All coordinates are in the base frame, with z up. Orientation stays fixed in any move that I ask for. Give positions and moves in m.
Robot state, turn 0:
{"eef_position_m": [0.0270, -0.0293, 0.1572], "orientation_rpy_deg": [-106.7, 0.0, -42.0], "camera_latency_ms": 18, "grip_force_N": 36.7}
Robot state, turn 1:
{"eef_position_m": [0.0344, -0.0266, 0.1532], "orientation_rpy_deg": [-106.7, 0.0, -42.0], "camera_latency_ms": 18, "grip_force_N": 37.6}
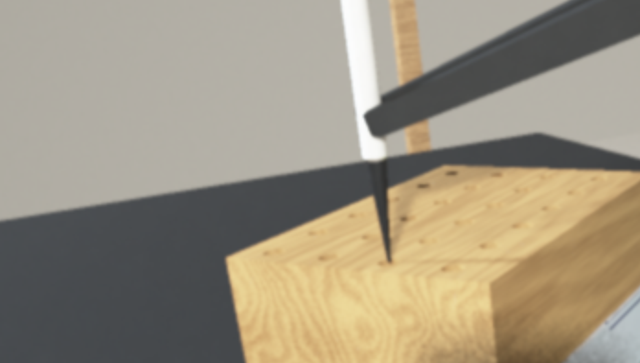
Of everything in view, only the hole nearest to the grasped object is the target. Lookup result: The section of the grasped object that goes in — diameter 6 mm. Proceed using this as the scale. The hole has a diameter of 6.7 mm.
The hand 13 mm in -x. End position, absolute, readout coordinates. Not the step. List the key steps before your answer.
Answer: Now at [0.0344, -0.0266, 0.1532]
Move by [-0.0130, 0.0000, 0.0000]
x: 0.0344 - 0.0130 = 0.0214
y: -0.0266 + 0.0000 = -0.0266
z: 0.1532 + 0.0000 = 0.1532
Answer: [0.0214, -0.0266, 0.1532]
